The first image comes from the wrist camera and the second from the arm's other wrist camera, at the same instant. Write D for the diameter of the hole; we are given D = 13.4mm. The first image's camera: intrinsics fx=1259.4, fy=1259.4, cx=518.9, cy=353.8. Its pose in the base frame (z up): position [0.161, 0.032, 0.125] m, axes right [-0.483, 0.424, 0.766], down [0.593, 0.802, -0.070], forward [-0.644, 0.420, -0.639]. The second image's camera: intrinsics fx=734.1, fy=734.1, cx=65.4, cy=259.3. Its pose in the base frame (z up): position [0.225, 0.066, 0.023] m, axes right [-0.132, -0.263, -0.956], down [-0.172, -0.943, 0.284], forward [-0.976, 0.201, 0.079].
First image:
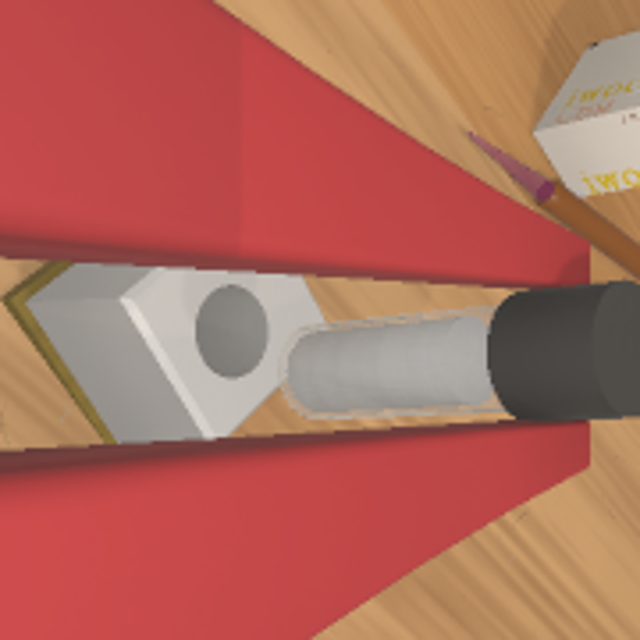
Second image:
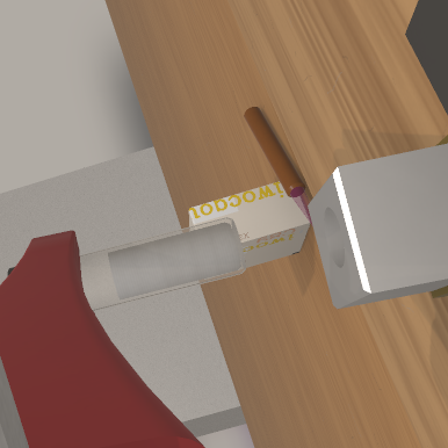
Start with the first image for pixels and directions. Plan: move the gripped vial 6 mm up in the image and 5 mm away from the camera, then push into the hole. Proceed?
Not yet. Tilt the gripped vial's rear end 4° down in the image, pivoting on its tip. Then make that move, and slide it straight in.
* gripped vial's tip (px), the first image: [309, 372]
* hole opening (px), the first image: [232, 331]
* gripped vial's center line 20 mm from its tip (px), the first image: [426, 364]
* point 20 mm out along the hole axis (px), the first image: [332, 330]
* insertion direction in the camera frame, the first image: [-0.80, 0.00, 0.60]
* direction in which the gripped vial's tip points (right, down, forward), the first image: [-0.80, 0.06, 0.60]
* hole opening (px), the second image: [334, 237]
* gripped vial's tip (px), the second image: [238, 244]
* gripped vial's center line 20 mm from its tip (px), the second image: [146, 268]
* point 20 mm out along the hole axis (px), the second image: [242, 256]
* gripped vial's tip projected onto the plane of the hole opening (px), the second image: [340, 223]
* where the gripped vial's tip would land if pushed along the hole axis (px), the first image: [203, 371]
